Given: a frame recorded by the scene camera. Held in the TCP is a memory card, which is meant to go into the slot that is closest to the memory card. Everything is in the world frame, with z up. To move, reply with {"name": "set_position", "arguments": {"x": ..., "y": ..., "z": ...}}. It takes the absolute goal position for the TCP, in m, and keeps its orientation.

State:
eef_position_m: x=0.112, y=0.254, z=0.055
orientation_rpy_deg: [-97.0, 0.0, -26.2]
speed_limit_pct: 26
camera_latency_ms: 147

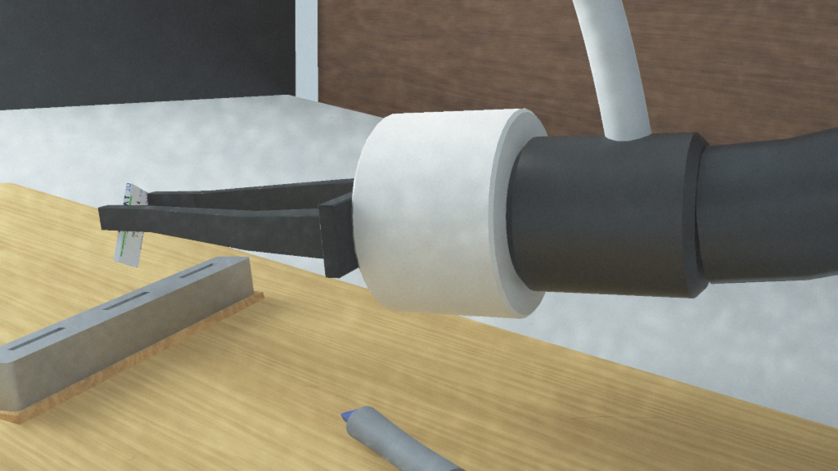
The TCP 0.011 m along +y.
{"name": "set_position", "arguments": {"x": 0.112, "y": 0.265, "z": 0.055}}
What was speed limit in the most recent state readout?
26%
